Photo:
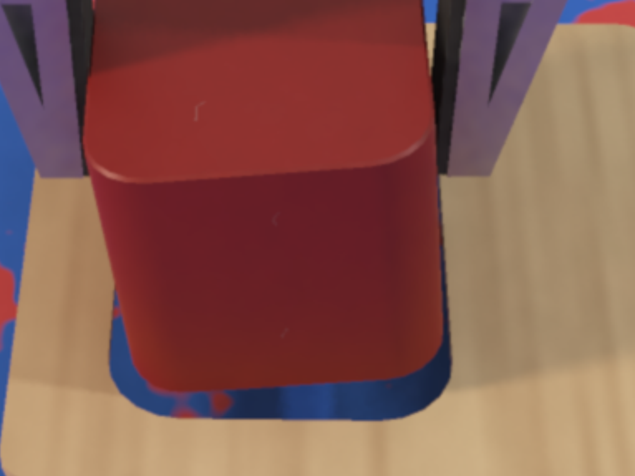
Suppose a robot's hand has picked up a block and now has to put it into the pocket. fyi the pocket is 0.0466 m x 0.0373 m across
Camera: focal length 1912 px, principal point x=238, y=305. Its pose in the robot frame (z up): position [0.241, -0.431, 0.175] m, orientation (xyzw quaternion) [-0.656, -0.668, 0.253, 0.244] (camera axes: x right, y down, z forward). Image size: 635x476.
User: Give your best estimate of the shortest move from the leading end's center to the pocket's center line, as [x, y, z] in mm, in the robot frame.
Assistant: [0.0, -0.3, 0.0]
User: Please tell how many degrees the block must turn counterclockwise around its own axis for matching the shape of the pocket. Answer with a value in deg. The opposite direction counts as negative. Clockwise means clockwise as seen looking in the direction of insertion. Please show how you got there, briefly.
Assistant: Across its leading end, its midline runs from x=136, y=250 to x=433, y=228
Matched to the pocket, that would run from x=136, y=248 to x=433, y=230
So it's rolled about 1° counterclockwise
=> -1
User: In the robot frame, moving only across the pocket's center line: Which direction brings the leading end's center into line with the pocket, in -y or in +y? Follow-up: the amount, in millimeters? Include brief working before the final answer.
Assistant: Move right ≈ -0.3 mm, along [0.01, 1.00, 0.00]
Move away from the camera ≈ 0.0 mm, along [-1.00, 0.01, 0.00]
y: -0.3 × 1.0 + 0.0 × 0.01 = -0.3 mm
=> 0.3 mm -y
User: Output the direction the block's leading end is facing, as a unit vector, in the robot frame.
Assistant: [0.00, 0.10, -1.00]
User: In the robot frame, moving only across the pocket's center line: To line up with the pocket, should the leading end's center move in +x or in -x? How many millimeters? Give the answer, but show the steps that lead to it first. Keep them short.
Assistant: Move right ≈ -0.3 mm, along [0.01, 1.00, 0.00]
Move away from the camera ≈ 0.0 mm, along [-1.00, 0.01, 0.00]
x: -0.3 × 0.01 + 0.0 × -1.0 = 0.0 mm
=> 0.0 mm
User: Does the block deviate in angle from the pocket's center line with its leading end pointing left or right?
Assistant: Right
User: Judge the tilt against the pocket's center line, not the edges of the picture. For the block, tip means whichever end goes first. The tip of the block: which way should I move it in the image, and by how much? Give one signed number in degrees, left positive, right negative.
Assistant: 6°
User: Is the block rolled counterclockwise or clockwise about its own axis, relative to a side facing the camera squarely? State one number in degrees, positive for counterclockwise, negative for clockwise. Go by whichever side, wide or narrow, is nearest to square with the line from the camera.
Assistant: -4
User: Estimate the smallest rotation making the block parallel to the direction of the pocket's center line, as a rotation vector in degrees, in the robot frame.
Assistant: [-6, 0, 0]
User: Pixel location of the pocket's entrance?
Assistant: x=280, y=257
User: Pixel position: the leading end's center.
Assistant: x=284, y=239
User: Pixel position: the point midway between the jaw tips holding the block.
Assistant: x=264, y=143
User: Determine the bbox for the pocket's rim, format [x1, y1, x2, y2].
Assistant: [103, 114, 456, 422]
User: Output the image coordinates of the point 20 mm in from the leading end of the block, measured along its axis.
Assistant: x=267, y=108
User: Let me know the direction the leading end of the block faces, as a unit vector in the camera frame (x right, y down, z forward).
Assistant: [0.11, 0.66, 0.75]
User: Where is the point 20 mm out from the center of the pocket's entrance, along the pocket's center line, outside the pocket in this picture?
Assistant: x=282, y=128
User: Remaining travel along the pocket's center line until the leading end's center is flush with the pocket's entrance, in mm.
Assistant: 2.9 mm
